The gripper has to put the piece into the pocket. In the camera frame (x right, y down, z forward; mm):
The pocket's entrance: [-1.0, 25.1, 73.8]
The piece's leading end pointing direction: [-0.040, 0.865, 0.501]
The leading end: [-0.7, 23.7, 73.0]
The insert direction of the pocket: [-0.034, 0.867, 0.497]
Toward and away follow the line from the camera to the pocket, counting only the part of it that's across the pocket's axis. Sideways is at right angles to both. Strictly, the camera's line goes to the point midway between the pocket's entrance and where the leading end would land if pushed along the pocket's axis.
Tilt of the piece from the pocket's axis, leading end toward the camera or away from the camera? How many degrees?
0°
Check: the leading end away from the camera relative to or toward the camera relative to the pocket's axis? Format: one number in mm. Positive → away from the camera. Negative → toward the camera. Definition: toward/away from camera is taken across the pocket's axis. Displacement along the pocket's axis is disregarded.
0.0
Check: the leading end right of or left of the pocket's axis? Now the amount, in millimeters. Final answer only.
0.2 mm right
